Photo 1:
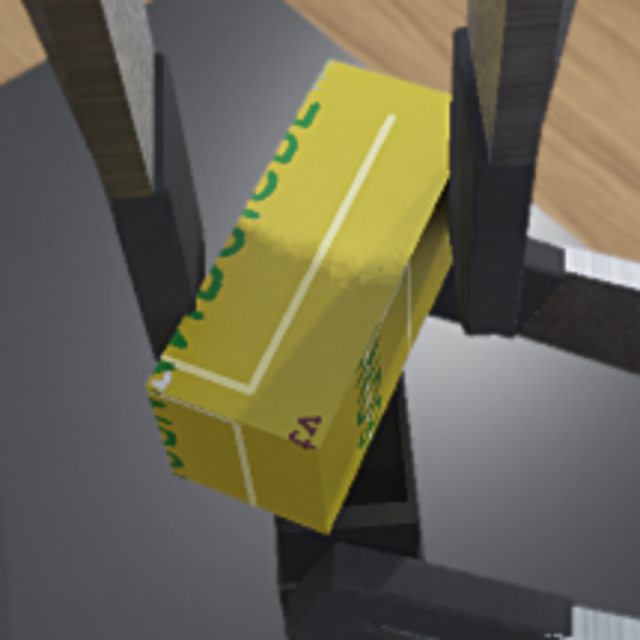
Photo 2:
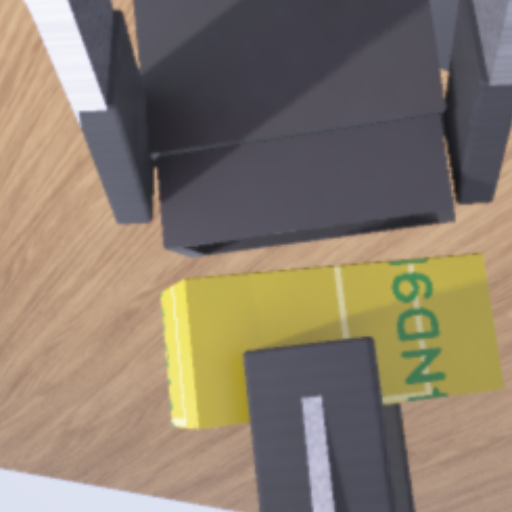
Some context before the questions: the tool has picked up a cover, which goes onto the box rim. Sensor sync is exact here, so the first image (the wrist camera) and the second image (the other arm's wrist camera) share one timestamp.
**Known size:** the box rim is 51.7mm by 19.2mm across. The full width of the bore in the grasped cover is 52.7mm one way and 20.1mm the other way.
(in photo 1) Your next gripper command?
Twist the cover 27 degrees counterclockwise, as seen from its back end. Then slide it straight on.
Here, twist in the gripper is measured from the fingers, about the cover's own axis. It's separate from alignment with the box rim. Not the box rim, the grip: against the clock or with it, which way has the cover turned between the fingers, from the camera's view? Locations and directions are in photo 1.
with
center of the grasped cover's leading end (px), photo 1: [332, 336]
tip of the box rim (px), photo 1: [334, 359]
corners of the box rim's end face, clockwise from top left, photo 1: [260, 219], [384, 209], [419, 522], [276, 533]
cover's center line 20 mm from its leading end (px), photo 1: [325, 255]
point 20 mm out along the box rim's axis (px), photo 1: [327, 283]
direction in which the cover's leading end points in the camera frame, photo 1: [0.06, 0.56, 0.83]
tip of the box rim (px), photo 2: [313, 235]
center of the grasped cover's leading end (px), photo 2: [319, 272]
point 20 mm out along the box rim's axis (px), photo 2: [327, 345]
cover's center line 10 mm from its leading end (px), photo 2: [326, 327]
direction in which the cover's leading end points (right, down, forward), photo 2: [-0.11, -0.97, 0.21]
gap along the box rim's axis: 6.9 mm
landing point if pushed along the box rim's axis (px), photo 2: [314, 234]
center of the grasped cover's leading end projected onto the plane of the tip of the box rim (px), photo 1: [334, 361]
